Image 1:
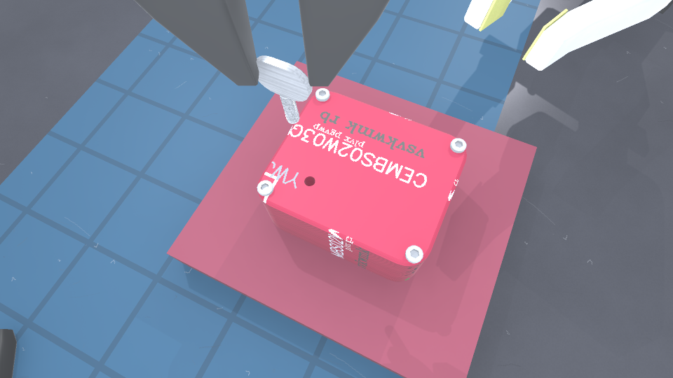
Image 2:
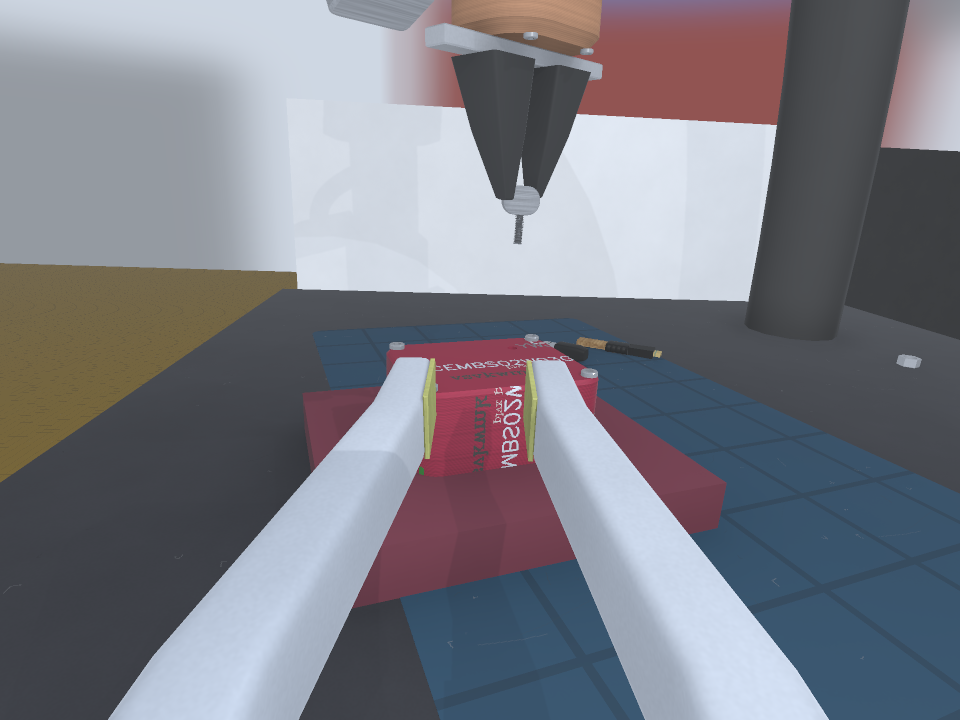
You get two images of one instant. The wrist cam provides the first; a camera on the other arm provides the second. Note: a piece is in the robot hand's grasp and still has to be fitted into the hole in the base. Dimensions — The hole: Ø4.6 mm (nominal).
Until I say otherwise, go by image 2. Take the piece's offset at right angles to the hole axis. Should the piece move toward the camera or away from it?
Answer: toward
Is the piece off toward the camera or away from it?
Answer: away
